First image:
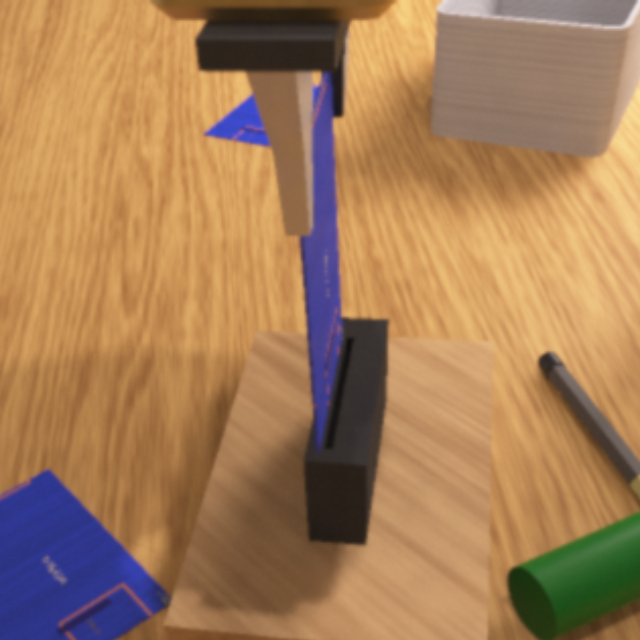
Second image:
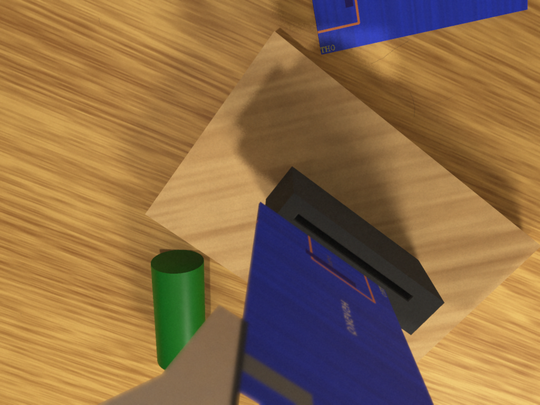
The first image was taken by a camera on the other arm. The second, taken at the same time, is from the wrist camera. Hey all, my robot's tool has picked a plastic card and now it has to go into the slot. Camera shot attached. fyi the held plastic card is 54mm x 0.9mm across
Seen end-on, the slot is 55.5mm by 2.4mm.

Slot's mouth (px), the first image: (339, 389)
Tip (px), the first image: (330, 391)
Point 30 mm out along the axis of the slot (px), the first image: (337, 311)
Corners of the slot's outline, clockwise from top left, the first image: (346, 337), (353, 337), (332, 448), (324, 447)
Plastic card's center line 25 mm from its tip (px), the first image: (326, 322)
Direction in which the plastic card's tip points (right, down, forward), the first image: [0.08, 0.70, 0.71]
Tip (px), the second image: (323, 248)
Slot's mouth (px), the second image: (355, 258)
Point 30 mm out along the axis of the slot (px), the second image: (369, 302)
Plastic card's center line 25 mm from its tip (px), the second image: (331, 284)
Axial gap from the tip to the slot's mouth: 13 mm
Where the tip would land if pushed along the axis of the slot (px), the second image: (320, 232)
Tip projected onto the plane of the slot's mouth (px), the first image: (331, 423)
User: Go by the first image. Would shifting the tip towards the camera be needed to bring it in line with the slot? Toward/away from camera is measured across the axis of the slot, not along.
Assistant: No
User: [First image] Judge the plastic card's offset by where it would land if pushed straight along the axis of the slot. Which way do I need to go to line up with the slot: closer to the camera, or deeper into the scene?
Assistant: Deeper into the scene.
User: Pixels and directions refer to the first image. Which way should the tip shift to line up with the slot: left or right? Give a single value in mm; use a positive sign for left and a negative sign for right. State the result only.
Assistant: -3
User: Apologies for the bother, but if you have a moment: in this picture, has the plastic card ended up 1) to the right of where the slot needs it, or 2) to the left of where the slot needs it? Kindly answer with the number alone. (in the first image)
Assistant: 2
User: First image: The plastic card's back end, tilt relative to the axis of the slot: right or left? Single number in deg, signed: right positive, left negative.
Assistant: -1
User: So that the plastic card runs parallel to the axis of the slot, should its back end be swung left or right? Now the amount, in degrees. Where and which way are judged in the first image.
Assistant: 1° right
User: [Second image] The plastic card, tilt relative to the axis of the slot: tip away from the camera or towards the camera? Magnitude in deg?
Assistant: 1° away
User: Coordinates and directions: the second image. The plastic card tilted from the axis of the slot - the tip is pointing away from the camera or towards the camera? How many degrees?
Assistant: 1° away
